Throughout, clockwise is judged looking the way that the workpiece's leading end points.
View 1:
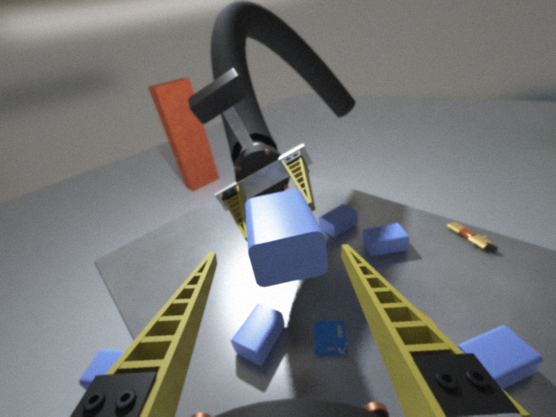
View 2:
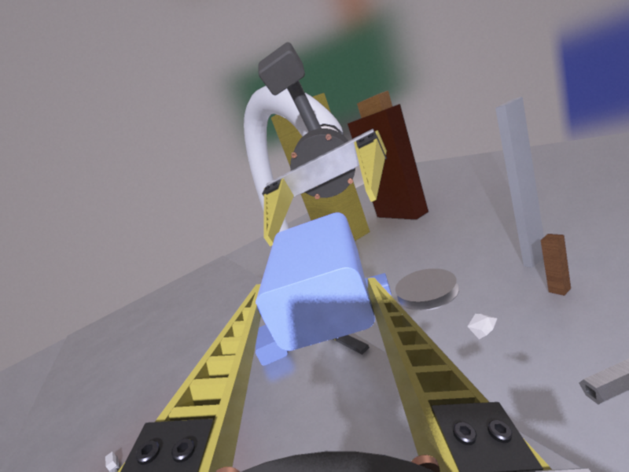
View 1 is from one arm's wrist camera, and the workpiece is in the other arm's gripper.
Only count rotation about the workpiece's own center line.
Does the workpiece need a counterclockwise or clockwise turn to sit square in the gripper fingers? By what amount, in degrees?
clockwise, 18°

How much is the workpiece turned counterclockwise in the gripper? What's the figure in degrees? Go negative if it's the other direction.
18
